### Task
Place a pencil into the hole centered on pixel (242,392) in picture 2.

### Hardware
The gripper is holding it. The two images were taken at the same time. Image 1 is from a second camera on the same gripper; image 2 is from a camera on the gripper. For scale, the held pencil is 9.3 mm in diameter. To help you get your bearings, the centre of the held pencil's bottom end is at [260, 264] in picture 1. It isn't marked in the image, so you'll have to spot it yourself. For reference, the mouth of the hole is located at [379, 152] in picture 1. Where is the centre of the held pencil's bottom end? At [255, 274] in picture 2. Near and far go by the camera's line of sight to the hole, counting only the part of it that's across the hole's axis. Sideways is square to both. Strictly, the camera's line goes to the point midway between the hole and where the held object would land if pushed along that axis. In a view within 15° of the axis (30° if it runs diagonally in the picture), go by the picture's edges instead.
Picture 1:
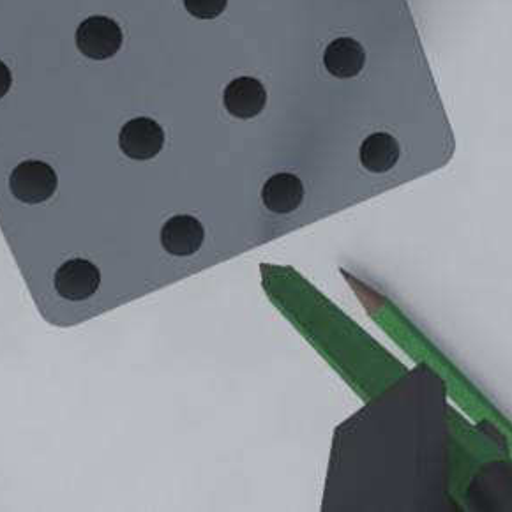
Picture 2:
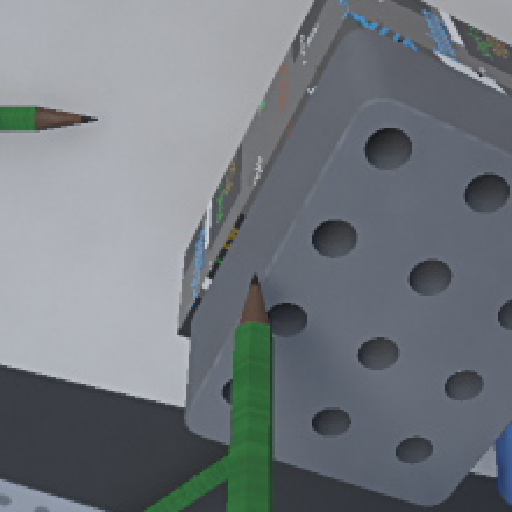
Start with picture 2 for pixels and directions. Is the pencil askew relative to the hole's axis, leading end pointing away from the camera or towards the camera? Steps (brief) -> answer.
Leading end at [255, 274]
50 mm back along its center line: [251, 446]
If it were straight, that would be at [256, 420]
The difference has a component of 28.0 px away from the camera
At about 3.62 px/mm, that's 28.0 / 3.62 = 7.7 mm
Its rear end leans asin(7.7 / 50) = 9° that way, so its leading end points towards the camera
So: towards
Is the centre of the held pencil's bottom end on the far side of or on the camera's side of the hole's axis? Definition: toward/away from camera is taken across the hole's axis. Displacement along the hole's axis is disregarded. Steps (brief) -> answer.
Picture 2: leading end at [255, 274], hole at [242, 392]
Picture 1: leading end at [260, 264], hole at [379, 152]
Let g be the gap along the axis, d the offset away from picture 2's camera, and s the offset to the right in picture 2
s ≈ 3.0 mm
In picture 2 it looks -27.7 mm out along the axis: 0.66 g + 0.75 d - 0.01 s = -27.7
In picture 1 it looks -40.2 mm across the axis (right is positive): 1.0 d - 0.04 s = -40.2
Solving: g = 3.6 mm, d = -40.1 mm
So: camera's side
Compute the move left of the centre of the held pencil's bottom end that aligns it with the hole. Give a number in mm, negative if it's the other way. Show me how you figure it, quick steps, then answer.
Leading end at [255, 274], hole at [242, 392]
Gap along the axis ≈ 3.5 mm
Pushed straight in, it lands at [255, 266]
Its miss has a component of 12.2 px right
Scale that way ≈ 4.0 px/mm
Offset = 12.2 / 4.0 = 3.0 mm
So: 3.0
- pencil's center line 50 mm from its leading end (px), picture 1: [316, 318]
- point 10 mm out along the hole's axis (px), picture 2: [242, 418]
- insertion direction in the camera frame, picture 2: [-0.01, -0.64, 0.77]
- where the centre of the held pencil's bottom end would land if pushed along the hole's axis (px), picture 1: [259, 259]
